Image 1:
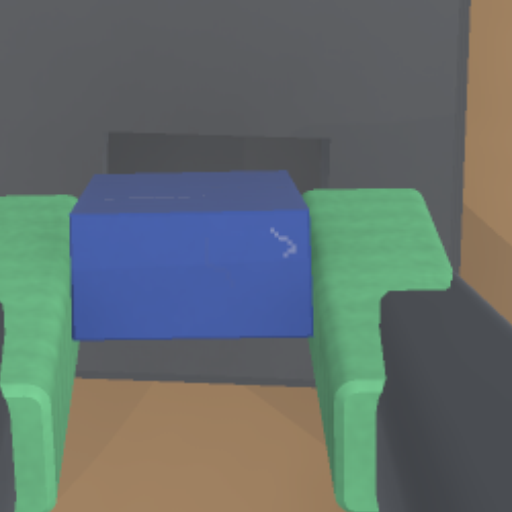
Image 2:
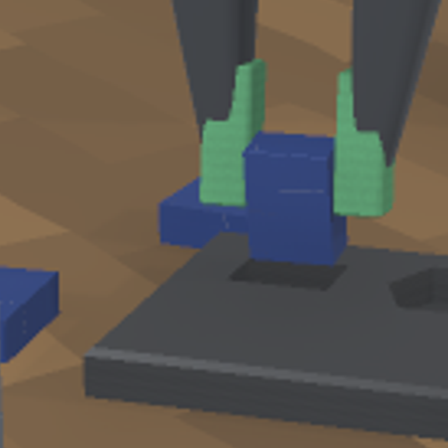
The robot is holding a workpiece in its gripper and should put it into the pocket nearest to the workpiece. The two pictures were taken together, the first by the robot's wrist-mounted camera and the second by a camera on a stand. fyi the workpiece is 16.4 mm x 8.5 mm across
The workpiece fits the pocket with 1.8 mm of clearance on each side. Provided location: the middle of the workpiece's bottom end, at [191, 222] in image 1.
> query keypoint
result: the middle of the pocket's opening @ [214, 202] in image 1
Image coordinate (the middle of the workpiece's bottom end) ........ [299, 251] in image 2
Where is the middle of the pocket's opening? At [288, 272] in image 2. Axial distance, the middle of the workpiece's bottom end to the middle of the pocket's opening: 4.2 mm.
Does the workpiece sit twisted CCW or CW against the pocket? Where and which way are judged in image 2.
It sits twisted 3° CCW.
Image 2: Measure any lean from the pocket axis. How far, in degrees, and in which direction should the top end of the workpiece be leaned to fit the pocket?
2° to the right
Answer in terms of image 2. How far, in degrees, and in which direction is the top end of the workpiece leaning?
2° to the left
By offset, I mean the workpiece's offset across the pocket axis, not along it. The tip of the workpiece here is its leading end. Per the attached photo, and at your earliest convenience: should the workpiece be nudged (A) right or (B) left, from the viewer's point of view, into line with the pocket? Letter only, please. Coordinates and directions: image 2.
B
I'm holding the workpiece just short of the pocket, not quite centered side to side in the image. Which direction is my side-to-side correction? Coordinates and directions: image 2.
Leftward.
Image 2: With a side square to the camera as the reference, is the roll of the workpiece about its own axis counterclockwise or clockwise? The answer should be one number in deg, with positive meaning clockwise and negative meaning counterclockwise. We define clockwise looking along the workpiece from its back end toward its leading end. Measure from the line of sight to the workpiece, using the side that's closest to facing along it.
21
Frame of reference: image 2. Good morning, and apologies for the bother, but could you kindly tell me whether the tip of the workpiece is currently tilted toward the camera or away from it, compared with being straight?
Away
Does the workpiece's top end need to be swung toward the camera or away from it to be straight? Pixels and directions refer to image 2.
The top end needs to be swung away from the camera.
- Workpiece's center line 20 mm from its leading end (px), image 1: [190, 267]
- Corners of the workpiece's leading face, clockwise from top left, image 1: [94, 174], [286, 170], [289, 271], [97, 275]
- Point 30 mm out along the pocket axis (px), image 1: [222, 323]
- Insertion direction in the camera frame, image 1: [0.05, -0.07, 1.00]
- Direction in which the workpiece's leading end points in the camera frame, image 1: [0.05, 0.05, 1.00]
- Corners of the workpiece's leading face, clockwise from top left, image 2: [265, 237], [347, 244], [333, 266], [250, 259]
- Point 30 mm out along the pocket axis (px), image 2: [285, 123]
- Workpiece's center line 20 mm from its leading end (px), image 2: [293, 157]
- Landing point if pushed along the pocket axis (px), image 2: [299, 272]
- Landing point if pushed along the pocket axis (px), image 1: [191, 209]
